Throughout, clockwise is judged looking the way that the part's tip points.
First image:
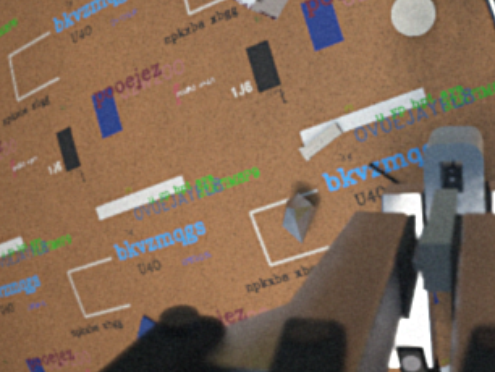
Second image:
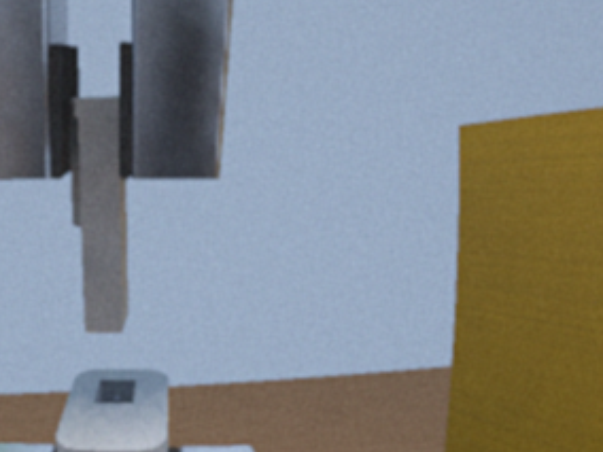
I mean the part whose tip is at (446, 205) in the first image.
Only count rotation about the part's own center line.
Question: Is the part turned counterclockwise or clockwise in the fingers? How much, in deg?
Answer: 0.0°
